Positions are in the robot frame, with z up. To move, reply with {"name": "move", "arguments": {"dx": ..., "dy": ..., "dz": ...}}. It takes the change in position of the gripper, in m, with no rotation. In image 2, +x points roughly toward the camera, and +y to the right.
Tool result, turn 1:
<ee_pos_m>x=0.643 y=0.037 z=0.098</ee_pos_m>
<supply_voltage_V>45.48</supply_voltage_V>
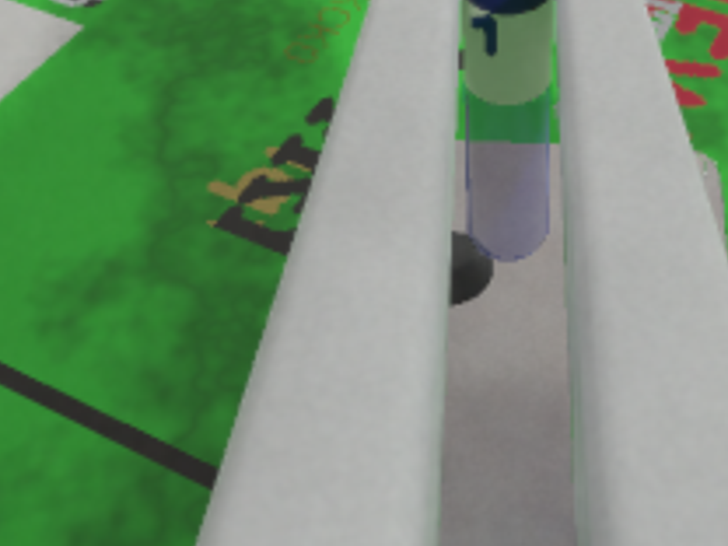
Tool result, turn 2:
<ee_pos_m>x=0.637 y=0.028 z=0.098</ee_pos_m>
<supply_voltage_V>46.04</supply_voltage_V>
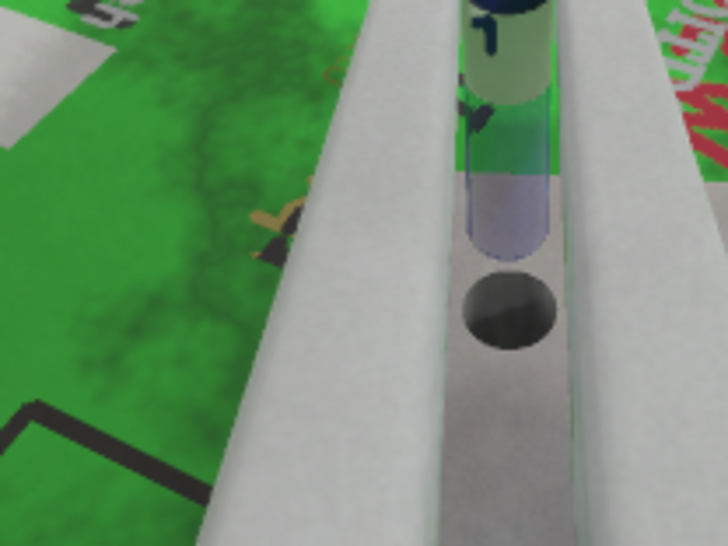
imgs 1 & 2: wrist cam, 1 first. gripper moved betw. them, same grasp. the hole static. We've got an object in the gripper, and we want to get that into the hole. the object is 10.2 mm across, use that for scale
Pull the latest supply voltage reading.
46.04 V
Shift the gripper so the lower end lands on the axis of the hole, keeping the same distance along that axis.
{"name": "move", "arguments": {"dx": -0.006, "dy": -0.001, "dz": 0.000}}
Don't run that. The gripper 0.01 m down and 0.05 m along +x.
{"name": "move", "arguments": {"dx": 0.050, "dy": 0.000, "dz": -0.010}}
